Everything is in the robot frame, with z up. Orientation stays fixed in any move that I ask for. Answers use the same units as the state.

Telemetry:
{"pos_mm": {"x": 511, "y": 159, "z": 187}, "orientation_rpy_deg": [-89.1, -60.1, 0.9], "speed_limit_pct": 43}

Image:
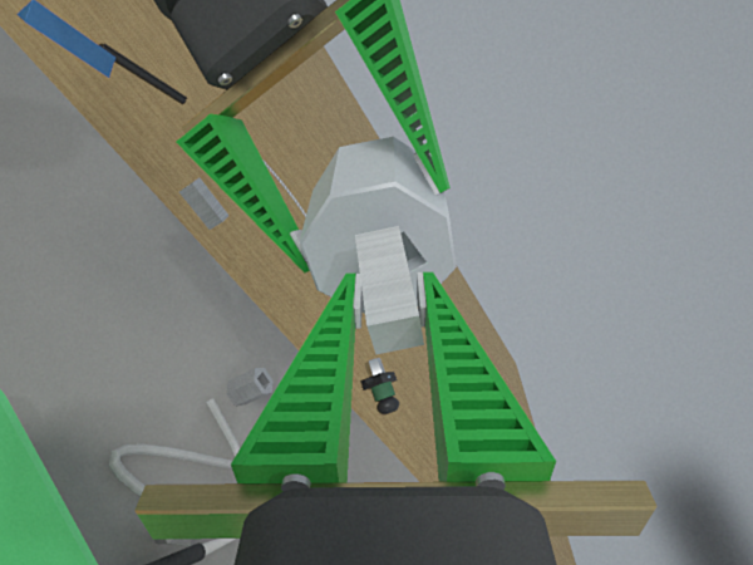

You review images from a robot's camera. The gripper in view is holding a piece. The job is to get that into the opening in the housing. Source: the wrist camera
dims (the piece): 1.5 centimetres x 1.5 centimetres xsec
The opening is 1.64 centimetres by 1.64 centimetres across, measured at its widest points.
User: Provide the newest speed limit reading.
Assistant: 43%

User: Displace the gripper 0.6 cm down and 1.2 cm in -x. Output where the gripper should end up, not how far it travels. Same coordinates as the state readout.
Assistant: {"x": 499, "y": 159, "z": 181}
